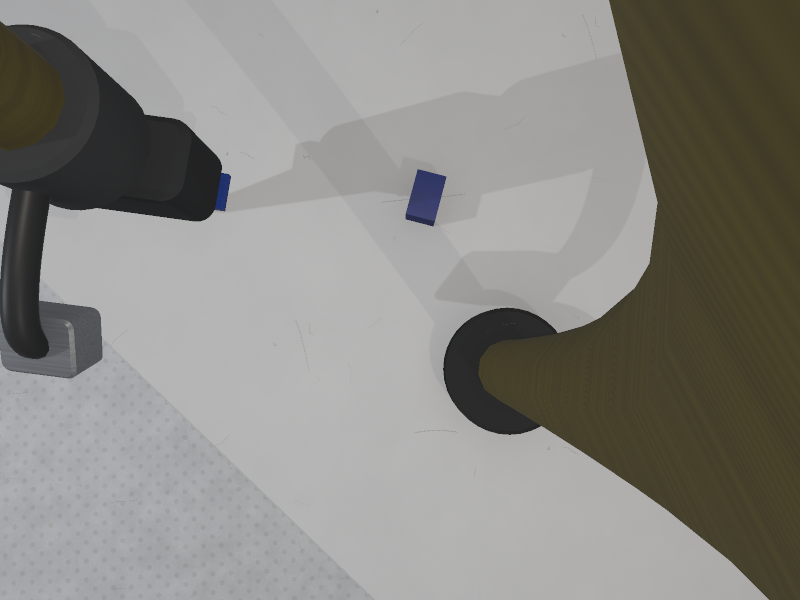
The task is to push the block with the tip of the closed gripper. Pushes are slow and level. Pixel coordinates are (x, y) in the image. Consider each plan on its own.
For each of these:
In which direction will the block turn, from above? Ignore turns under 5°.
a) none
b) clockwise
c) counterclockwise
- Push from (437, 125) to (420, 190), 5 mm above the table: c
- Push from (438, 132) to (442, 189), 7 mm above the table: b
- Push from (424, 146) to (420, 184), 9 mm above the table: c
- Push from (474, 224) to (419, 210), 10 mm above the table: b
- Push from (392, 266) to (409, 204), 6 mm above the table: b
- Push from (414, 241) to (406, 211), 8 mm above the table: b
